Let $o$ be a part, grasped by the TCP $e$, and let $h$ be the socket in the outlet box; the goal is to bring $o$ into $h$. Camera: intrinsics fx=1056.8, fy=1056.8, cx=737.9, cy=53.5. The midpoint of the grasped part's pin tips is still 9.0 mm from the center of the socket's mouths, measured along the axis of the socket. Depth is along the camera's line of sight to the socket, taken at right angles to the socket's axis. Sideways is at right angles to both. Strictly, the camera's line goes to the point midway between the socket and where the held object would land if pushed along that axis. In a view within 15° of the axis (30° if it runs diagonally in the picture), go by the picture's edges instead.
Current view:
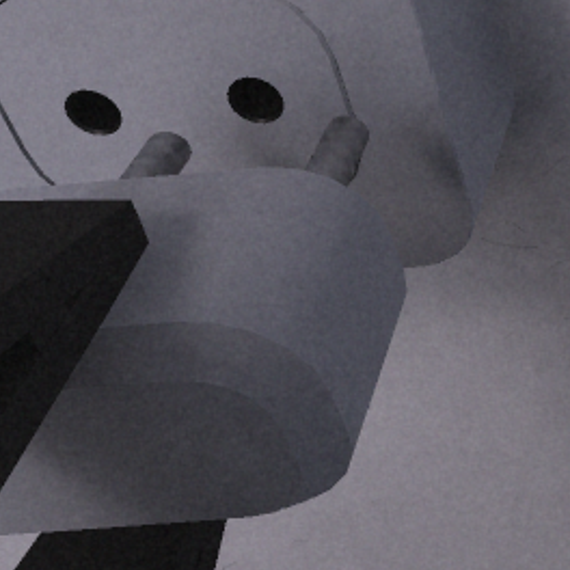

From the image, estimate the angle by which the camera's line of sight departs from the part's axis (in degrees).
43°
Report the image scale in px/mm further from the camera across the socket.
6.8
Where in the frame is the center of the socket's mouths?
(174, 106)
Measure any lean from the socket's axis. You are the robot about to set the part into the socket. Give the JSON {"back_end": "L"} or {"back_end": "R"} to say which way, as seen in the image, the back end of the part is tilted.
{"back_end": "R"}
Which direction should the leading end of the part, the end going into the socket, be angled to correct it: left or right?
right
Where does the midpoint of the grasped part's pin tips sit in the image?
(260, 137)
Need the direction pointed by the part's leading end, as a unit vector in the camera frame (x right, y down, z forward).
[-0.02, -0.54, 0.84]
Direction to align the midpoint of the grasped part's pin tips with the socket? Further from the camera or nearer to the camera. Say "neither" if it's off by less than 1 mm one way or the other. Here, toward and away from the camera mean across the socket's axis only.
further
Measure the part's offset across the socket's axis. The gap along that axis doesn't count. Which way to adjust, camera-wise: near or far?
Far.
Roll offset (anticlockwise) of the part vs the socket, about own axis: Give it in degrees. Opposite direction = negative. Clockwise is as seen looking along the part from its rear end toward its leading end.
0
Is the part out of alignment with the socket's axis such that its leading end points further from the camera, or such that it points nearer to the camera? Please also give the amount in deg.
0°
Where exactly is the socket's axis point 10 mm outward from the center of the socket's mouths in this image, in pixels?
(130, 160)
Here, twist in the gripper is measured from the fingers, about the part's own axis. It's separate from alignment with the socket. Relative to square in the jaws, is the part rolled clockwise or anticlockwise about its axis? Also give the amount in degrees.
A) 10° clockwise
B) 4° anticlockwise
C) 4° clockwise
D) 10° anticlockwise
B
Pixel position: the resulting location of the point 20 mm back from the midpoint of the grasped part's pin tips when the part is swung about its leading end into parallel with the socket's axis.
(171, 269)
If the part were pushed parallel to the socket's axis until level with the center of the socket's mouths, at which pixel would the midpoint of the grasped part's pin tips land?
(292, 90)
